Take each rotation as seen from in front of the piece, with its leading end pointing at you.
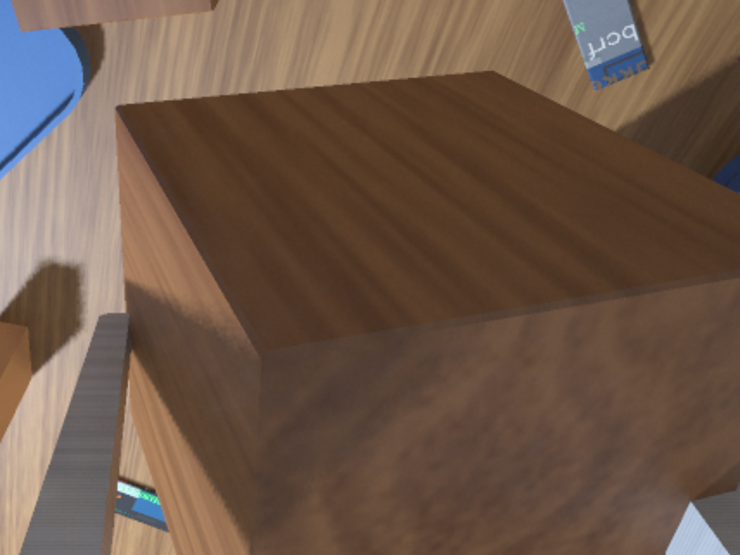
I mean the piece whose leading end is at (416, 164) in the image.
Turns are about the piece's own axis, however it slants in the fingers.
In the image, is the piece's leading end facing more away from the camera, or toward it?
Toward
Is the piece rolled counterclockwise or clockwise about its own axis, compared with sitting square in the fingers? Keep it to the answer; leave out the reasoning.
Counterclockwise
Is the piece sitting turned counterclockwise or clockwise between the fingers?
Counterclockwise
